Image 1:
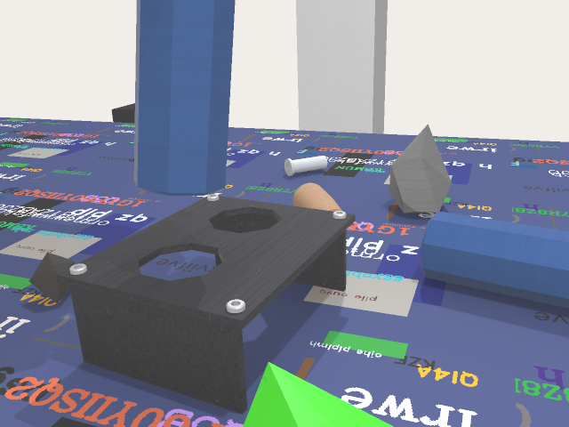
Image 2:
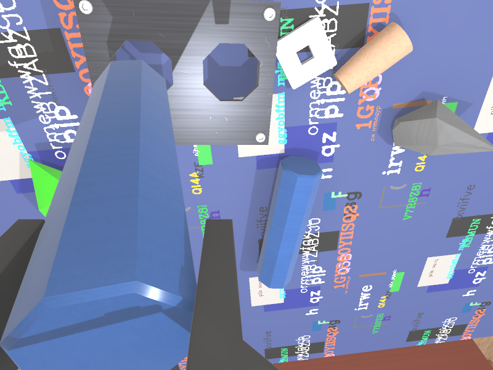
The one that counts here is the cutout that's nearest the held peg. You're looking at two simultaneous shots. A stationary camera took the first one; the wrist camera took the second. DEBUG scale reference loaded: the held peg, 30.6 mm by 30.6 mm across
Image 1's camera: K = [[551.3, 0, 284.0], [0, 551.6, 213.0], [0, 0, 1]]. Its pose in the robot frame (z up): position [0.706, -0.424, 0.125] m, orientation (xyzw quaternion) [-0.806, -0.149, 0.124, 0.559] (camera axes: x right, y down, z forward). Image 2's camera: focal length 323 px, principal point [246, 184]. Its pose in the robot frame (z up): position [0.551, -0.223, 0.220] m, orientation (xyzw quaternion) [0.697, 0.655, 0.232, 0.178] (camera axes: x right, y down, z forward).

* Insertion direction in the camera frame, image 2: [-0.09, -0.55, 0.83]
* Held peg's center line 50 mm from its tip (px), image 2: [129, 145]

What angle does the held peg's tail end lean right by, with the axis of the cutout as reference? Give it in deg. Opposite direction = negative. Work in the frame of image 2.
9

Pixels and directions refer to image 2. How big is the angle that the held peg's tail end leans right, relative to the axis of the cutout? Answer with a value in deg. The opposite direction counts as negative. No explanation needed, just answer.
9
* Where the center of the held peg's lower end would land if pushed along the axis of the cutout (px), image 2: [144, 76]
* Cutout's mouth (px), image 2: [142, 71]
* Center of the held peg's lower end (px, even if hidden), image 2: [133, 93]
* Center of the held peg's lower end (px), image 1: [179, 187]

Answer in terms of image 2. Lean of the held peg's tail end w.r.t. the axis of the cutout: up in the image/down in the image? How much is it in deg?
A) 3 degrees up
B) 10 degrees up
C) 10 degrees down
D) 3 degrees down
D

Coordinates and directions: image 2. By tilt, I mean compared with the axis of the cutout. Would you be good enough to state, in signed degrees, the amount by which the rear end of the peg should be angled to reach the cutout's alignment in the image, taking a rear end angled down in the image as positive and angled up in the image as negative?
-3°
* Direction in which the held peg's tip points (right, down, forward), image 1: [-0.08, 0.97, 0.23]
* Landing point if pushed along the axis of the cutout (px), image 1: [186, 261]

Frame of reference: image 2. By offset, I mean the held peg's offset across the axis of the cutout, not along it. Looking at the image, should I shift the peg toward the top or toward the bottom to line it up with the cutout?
Shift it toward the top of the image.

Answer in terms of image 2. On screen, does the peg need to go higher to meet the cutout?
Yes
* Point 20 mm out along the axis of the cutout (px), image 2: [135, 82]
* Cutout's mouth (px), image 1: [181, 260]
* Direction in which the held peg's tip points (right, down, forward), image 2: [-0.25, -0.58, 0.78]
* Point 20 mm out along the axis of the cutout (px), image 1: [175, 210]
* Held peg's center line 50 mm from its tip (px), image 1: [184, 42]

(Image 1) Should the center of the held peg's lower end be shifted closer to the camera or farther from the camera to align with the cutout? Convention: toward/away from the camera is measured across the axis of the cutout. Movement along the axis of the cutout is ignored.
Farther
